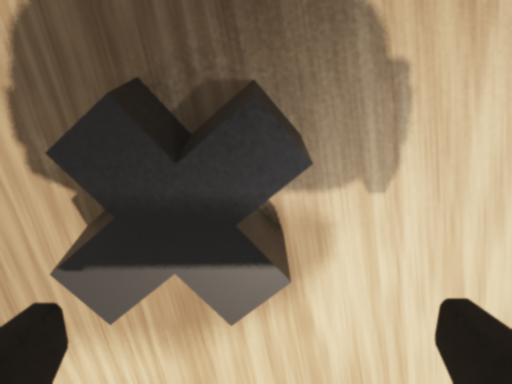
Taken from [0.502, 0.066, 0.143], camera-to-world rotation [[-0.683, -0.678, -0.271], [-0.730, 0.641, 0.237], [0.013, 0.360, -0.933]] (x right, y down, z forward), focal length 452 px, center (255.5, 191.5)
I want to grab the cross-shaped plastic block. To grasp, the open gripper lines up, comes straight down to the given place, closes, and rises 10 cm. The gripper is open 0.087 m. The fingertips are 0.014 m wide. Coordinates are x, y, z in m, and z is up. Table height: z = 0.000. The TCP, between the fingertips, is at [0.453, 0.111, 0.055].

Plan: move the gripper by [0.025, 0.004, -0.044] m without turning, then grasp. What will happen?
It's held firmly, and lifts cleanly.
